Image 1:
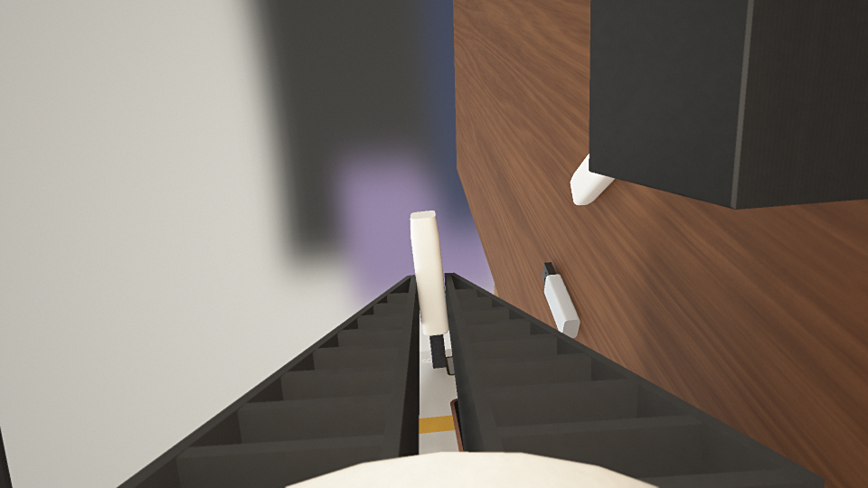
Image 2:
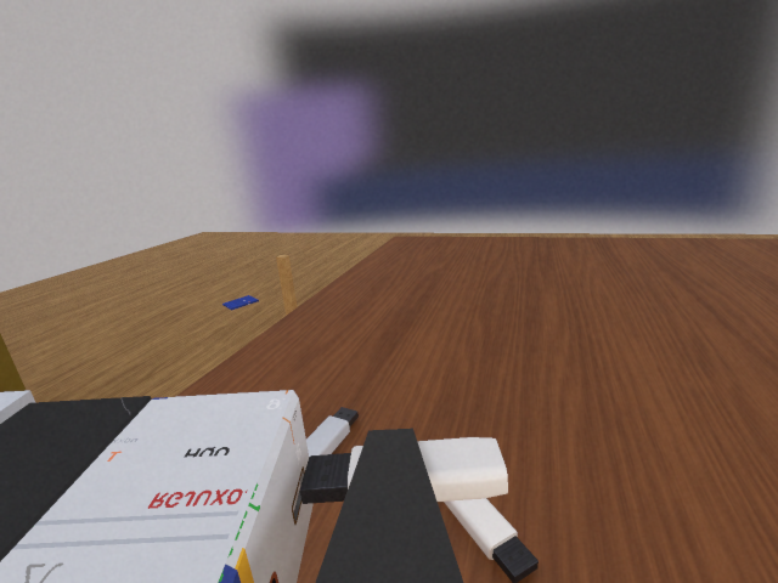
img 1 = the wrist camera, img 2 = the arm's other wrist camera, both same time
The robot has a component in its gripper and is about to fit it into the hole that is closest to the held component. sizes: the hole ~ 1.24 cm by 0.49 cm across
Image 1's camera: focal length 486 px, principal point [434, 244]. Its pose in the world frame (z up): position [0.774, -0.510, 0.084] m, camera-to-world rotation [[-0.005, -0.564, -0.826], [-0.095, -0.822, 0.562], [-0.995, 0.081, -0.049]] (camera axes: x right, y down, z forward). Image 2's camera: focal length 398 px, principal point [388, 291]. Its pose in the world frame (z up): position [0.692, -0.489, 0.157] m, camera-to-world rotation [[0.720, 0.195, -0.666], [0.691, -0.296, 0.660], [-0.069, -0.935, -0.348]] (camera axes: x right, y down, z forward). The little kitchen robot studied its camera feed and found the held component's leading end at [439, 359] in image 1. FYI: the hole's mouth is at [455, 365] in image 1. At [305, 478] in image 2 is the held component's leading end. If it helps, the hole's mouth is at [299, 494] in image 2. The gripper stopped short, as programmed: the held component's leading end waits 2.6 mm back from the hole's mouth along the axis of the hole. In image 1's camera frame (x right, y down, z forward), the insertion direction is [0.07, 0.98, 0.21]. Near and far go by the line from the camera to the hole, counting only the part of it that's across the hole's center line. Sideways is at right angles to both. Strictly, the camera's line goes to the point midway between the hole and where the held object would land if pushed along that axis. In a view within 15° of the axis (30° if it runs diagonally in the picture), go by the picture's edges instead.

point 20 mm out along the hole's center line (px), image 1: [451, 309]
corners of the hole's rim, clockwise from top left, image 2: [302, 469], [305, 482], [295, 522], [292, 507]
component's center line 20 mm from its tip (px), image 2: [383, 473]
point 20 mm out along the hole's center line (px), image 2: [375, 490]
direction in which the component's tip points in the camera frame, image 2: [-0.99, 0.10, 0.05]
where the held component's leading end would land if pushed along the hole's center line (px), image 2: [296, 479]
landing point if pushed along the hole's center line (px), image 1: [439, 366]
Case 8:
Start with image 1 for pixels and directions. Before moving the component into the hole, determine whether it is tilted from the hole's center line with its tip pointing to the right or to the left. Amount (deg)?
2 degrees right
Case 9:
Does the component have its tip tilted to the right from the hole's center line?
yes
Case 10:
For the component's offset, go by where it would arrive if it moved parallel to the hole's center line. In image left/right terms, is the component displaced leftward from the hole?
Yes
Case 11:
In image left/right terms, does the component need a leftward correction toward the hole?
No
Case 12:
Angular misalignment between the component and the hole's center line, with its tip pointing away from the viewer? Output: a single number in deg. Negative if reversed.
1
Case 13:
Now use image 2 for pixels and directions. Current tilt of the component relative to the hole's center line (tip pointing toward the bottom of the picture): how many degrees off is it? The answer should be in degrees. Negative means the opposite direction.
1
